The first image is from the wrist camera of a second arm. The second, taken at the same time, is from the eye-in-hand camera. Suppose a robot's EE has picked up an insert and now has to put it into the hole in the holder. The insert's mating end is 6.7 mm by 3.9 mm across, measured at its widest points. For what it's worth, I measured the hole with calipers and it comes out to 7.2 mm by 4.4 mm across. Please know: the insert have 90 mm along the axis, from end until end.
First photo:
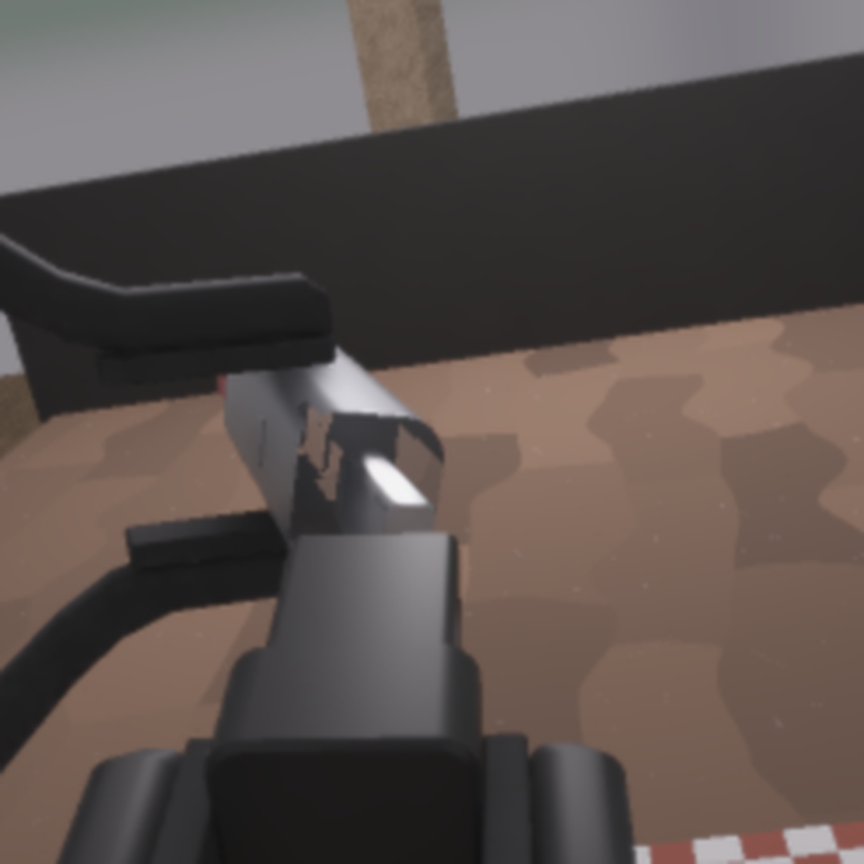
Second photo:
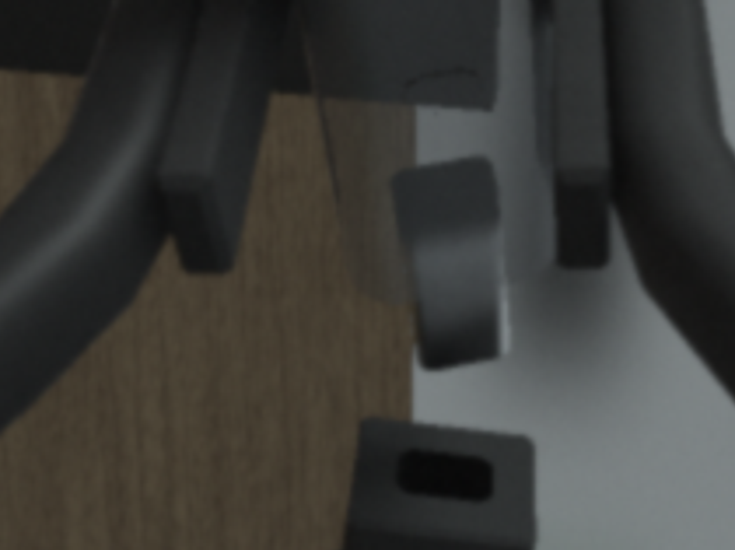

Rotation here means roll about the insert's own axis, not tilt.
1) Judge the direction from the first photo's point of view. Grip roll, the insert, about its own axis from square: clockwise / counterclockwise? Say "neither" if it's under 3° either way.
Clockwise
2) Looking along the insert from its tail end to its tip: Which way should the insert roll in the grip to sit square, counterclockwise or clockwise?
Clockwise
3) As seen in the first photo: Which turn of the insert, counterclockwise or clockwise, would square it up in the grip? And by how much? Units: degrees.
Counterclockwise, 12.2°
